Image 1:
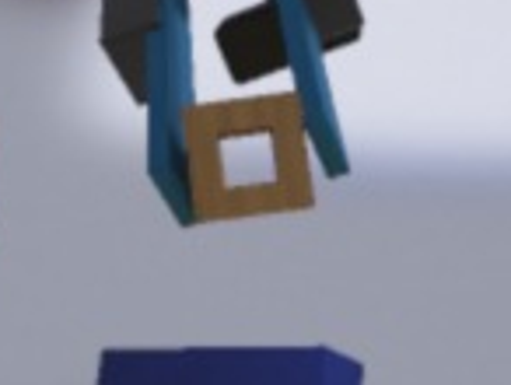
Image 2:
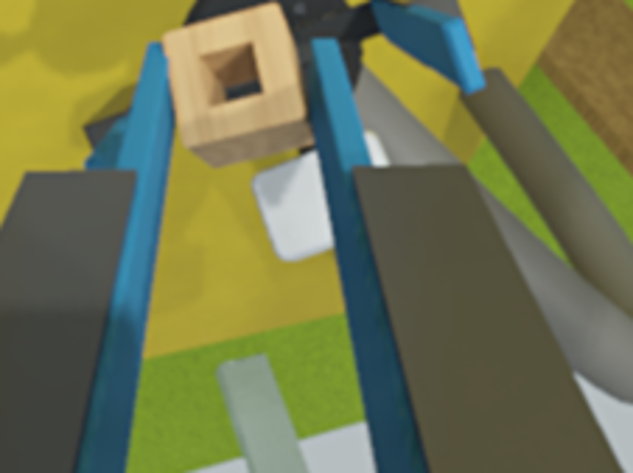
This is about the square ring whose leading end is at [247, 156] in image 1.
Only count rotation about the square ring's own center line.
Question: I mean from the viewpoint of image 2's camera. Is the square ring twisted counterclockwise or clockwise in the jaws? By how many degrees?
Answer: Counterclockwise, 11°
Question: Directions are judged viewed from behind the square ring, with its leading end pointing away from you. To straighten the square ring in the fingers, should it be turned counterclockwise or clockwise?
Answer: Clockwise
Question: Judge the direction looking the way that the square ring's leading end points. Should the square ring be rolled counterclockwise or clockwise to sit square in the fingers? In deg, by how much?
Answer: Clockwise, 11°
